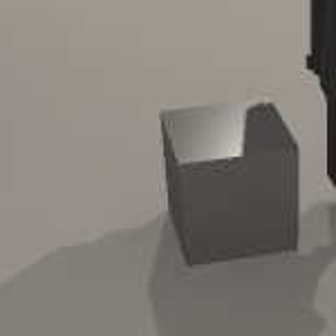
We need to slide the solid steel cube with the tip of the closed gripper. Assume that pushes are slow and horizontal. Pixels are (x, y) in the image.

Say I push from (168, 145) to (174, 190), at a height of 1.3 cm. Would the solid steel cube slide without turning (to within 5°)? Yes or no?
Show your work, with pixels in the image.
In the image, it goes mostly down.
The center of mass is at (229, 180). Projected to the push's height, it's at (229, 192).
The push's line passes left of the center of mass.
Pushing down, left of the center of mass, turns it counterclockwise.
Answer: No
